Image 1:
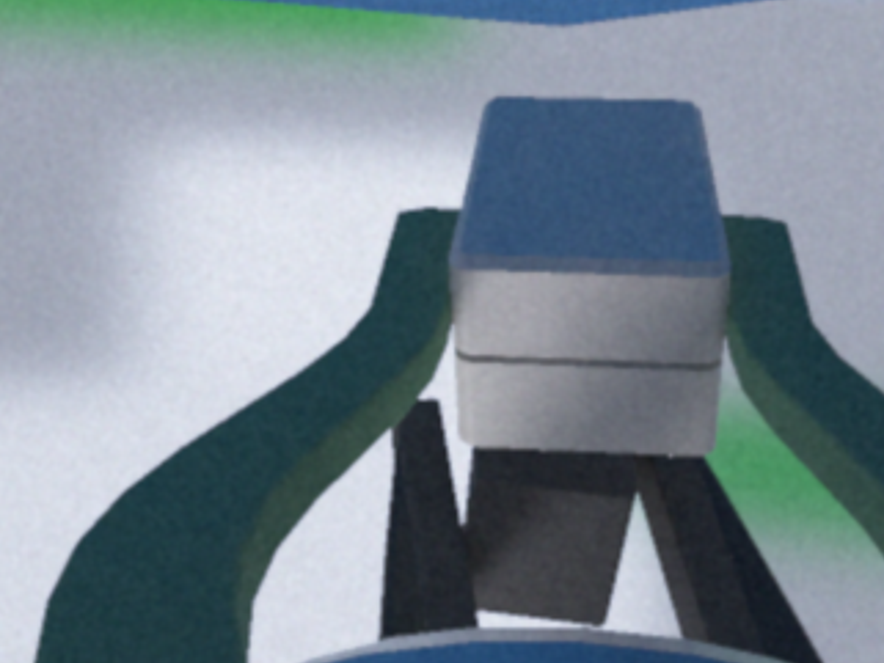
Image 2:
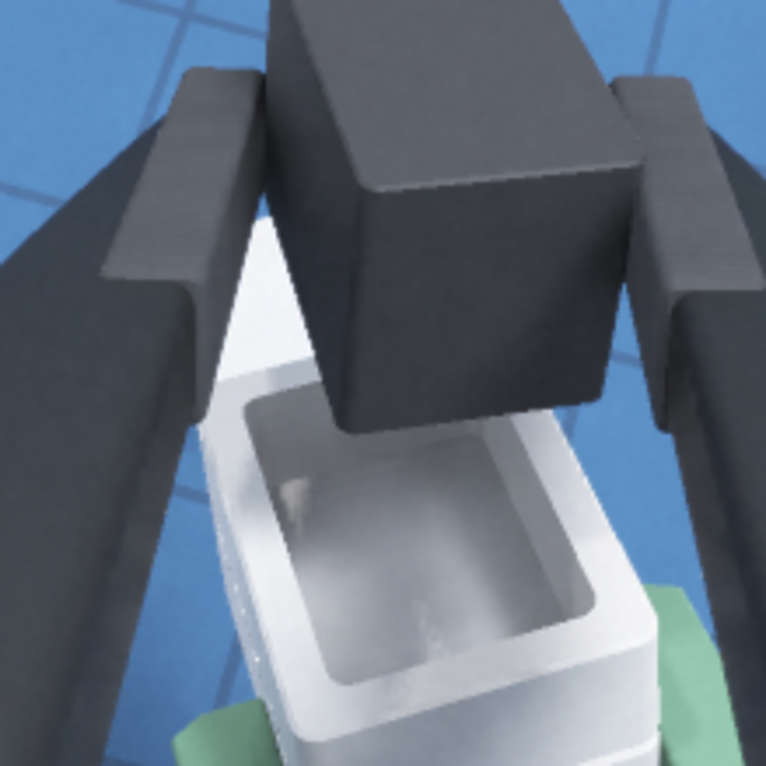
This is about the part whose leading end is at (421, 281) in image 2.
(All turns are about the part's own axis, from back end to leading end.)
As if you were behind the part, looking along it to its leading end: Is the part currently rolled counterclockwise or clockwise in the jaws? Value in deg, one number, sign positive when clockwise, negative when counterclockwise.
-16
